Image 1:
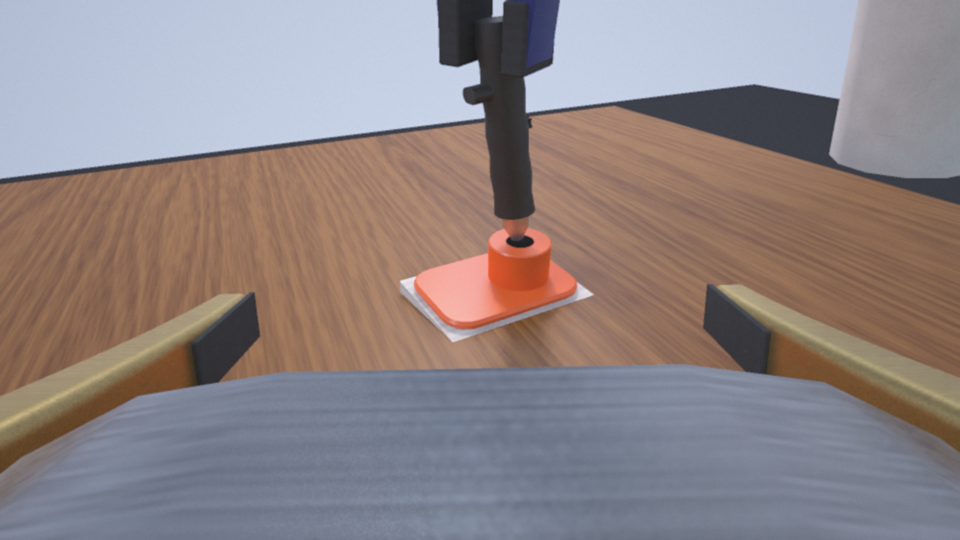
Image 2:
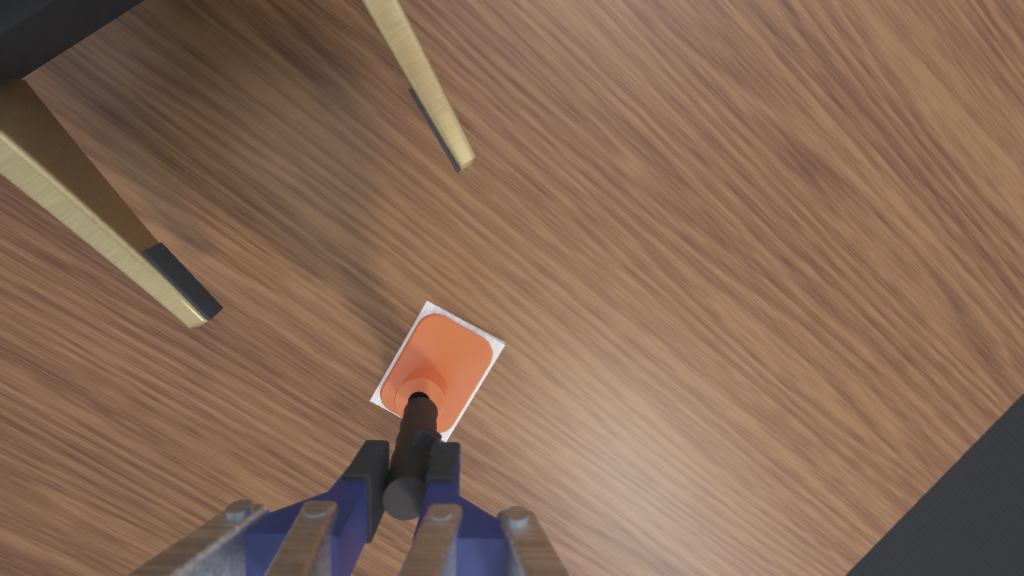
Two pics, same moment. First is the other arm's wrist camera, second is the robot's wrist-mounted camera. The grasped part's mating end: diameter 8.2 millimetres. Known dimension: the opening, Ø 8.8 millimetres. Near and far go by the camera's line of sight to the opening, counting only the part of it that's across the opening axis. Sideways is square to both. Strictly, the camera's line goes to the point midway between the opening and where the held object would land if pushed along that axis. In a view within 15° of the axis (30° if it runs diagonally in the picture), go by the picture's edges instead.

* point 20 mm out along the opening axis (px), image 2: (407, 425)
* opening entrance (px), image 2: (419, 402)
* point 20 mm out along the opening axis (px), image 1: (522, 180)
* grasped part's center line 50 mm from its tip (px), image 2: (411, 471)
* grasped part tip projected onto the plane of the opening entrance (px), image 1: (517, 239)

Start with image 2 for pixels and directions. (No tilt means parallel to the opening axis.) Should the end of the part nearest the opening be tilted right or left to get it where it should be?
right
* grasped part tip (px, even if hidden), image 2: (422, 404)

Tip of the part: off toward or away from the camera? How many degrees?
Away, 5°
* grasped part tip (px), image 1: (517, 238)
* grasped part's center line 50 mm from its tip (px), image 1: (501, 71)
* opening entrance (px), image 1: (520, 241)
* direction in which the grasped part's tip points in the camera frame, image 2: [-0.14, -0.12, 0.98]

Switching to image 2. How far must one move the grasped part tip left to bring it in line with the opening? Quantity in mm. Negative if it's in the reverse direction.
1
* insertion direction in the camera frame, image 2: [-0.01, -0.16, 0.99]
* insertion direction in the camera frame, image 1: [-0.02, 0.85, 0.52]
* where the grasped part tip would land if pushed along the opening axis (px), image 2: (422, 403)

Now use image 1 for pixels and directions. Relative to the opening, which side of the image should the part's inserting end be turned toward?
Left
